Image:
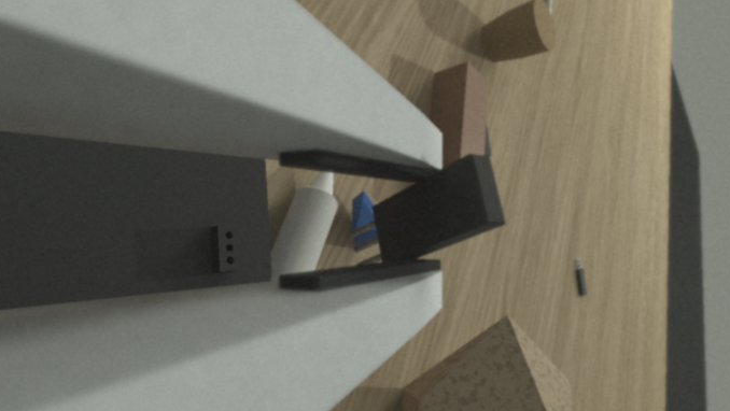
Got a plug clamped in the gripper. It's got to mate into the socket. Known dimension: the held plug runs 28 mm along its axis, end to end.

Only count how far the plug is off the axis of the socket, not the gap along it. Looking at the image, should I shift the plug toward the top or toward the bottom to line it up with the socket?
Shift it toward the top of the image.

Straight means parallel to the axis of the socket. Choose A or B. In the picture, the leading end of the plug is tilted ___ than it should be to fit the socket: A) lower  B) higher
A

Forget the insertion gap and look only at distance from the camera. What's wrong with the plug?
Too far from the camera.

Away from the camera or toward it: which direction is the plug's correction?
Toward the camera.
